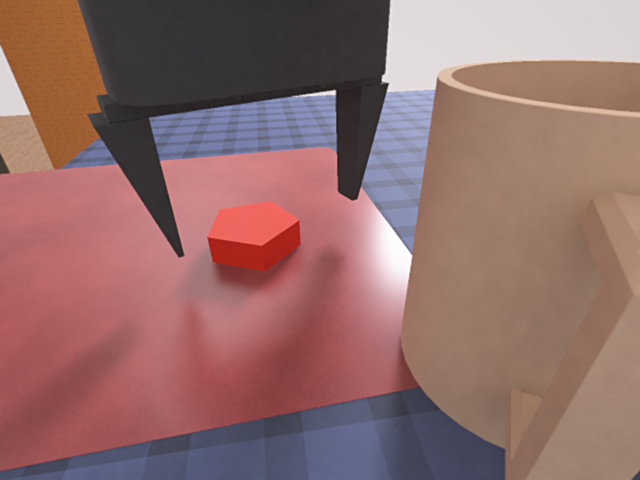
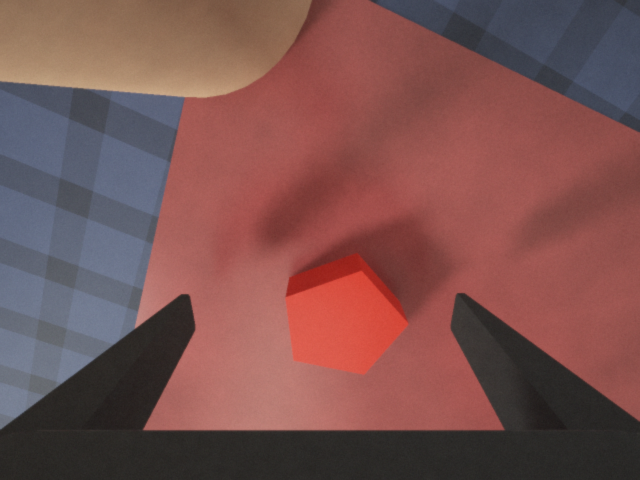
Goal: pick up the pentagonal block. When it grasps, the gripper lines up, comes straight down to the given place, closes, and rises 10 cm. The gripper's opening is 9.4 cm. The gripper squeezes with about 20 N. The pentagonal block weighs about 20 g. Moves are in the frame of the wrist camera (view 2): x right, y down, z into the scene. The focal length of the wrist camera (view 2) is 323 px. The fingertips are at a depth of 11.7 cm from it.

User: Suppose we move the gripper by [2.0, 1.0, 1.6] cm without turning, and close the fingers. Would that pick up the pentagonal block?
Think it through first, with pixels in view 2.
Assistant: Open fingertips: [257, 326] and [485, 326]
Their height above the table: 0.6 cm
Way in: clear.
The fingers overlap it by 0.9 cm from their tips.
Width at the pads: 4.4 cm
Once gripped, the pads press on it head-on.
Weight: about 20 g
Center of mass: [341, 315], 0.6 cm horizontally from the middle of where it's gripped
The pads can hold that.
Answer: Yes.

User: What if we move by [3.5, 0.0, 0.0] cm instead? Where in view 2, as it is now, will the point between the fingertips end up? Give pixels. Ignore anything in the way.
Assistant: [418, 310]
